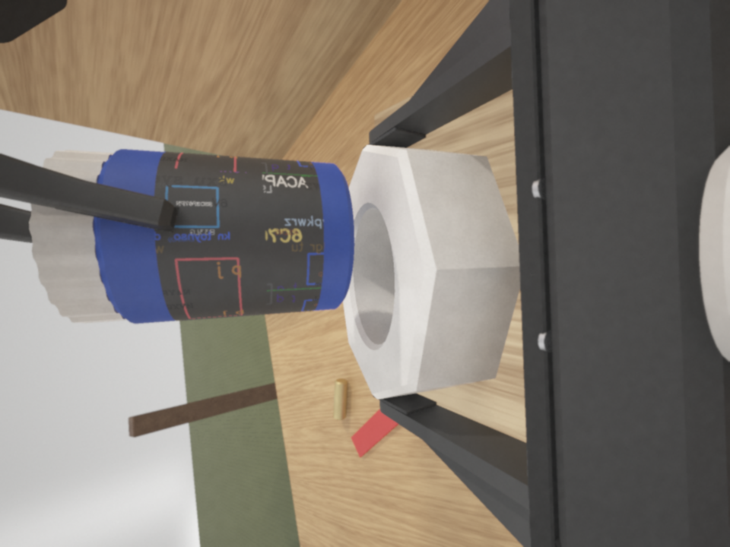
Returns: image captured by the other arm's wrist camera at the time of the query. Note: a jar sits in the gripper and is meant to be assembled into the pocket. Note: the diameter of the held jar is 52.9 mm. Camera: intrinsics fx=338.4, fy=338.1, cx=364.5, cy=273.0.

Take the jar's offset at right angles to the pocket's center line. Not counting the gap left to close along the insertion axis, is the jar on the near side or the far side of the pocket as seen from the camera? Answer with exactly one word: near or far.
near
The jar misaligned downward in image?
No
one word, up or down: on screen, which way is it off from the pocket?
up
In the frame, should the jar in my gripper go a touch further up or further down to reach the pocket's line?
down
